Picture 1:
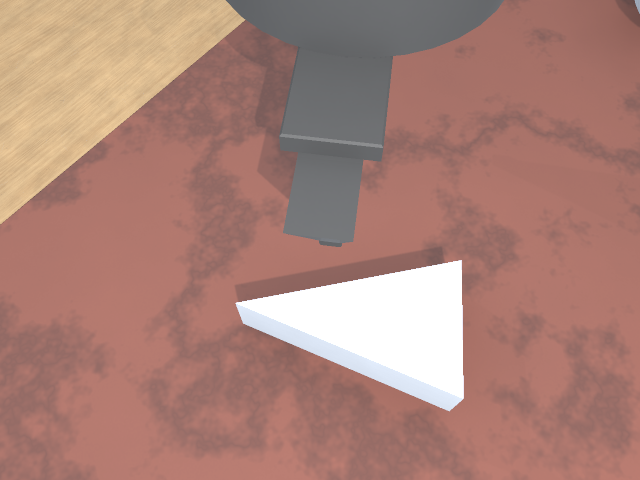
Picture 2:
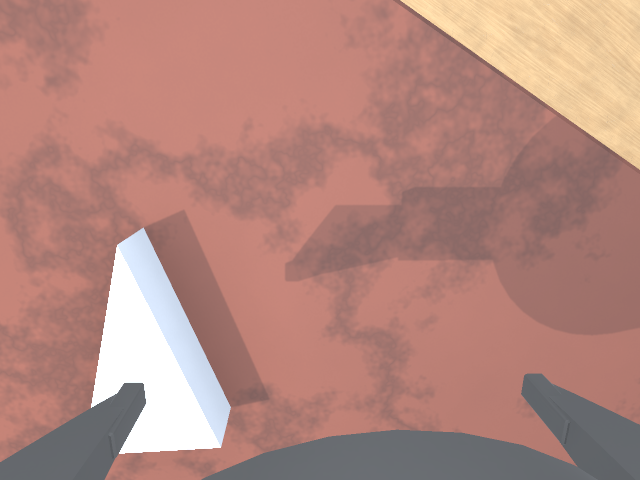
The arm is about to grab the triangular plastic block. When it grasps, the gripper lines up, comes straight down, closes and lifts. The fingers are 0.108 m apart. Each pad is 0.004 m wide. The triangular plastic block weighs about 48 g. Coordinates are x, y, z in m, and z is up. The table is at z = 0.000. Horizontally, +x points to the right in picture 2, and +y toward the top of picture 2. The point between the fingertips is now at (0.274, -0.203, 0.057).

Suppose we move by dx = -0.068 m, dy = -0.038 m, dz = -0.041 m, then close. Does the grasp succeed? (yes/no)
yes

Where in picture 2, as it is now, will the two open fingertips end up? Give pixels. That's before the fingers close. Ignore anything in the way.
(20, 413) and (294, 406)

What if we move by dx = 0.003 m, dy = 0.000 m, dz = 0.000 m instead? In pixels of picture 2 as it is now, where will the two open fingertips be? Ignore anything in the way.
(158, 392) and (533, 383)
